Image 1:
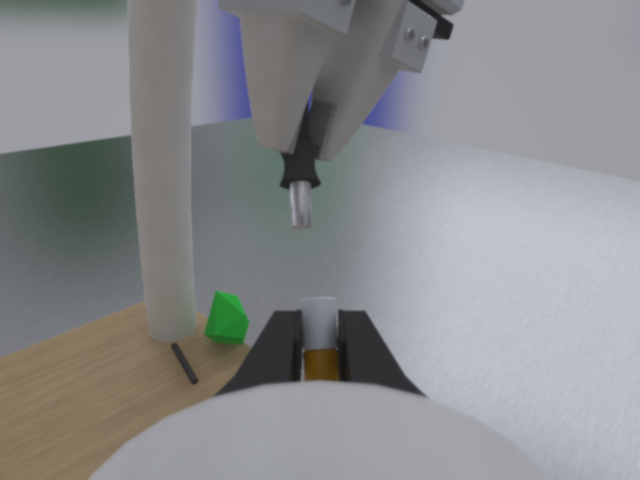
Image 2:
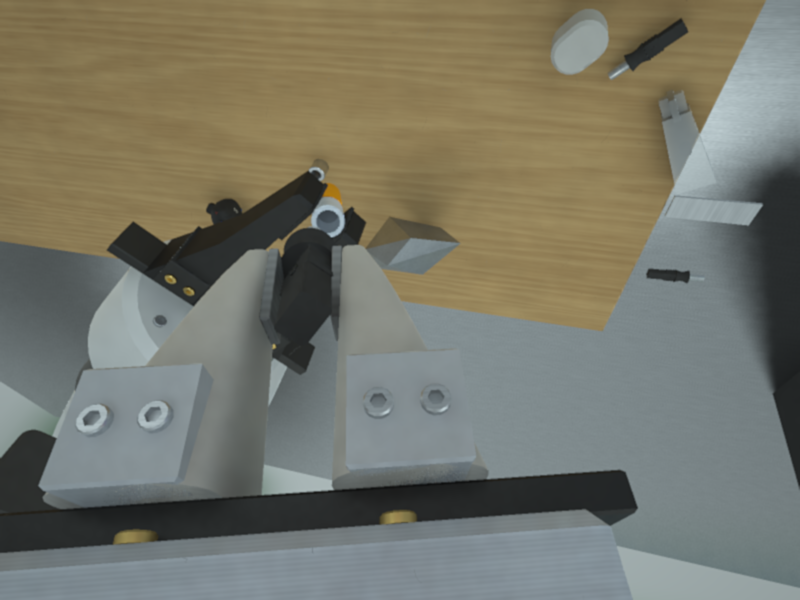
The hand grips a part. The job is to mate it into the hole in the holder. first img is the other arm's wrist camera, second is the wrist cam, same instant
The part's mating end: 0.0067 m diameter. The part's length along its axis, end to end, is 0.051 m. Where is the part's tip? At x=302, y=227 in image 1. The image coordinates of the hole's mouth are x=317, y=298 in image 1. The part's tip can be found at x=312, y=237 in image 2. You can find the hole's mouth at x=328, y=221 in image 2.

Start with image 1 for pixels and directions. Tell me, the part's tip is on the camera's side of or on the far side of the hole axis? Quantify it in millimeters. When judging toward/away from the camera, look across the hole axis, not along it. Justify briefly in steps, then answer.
Image 1: tip at x=302, y=227, hole at x=317, y=298
Image 2: tip at x=312, y=237, hole at x=328, y=221
Let g be the gap along the axis, d the offset away from image 1's camera, and s the offset to the right in image 1
s ≈ -3.7 mm
In image 1 it looks 22.6 mm out along the axis: 1.0 g - 0.09 d = 22.6
In image 2 it looks 4.5 mm out along the axis: 0.23 g - 0.74 d + 0.64 s = 4.5
Solving: g = 22.4 mm, d = -2.3 mm
So: 2.3 mm to the camera's side
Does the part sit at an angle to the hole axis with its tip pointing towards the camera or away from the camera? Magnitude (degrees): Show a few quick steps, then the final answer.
Tip at x=302, y=227
20 mm back along its center line: x=299, y=166
If it were straight, that would be at x=299, y=166
The difference has a component of 0.4 px towards the camera
At about 1.1 px/mm, that's 0.4 / 1.1 = 0.4 mm
Its tail end leans asin(0.4 / 20) = 1° that way, so its tip points away from the camera
So: 1° away
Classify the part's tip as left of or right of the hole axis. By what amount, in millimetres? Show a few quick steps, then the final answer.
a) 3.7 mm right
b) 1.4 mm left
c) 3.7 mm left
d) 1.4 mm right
Tip at x=302, y=227, hole at x=317, y=298
Gap along the axis ≈ 22.5 mm
Pushed straight in, it lands at x=305, y=298
Its miss has a component of 12.1 px left
Scale that way ≈ 3.26 px/mm
Offset = 12.1 / 3.26 = 3.7 mm
So: c
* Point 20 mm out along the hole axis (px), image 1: x=314, y=235
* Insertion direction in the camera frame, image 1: [0.05, 0.98, -0.21]
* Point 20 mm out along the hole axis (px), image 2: x=328, y=238
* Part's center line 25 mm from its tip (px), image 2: x=309, y=268
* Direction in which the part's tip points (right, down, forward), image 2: [-0.15, -0.40, 0.91]
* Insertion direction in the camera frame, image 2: [-0.16, -0.38, 0.91]
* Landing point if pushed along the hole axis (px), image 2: x=314, y=219
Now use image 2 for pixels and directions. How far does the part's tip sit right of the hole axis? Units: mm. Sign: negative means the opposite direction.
-4.3
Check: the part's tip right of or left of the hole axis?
Left
